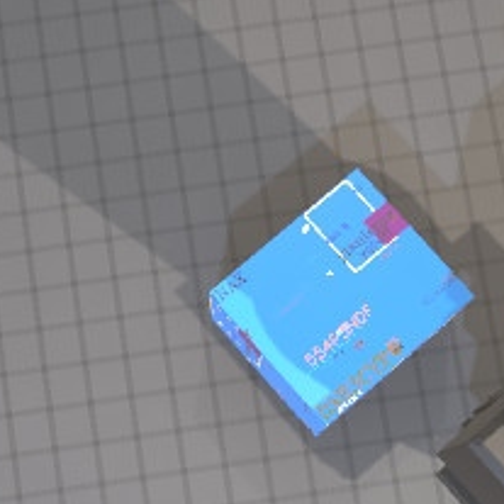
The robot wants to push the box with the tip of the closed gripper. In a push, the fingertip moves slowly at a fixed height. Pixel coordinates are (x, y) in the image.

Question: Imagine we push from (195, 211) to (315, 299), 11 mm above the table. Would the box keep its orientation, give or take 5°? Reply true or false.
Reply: true
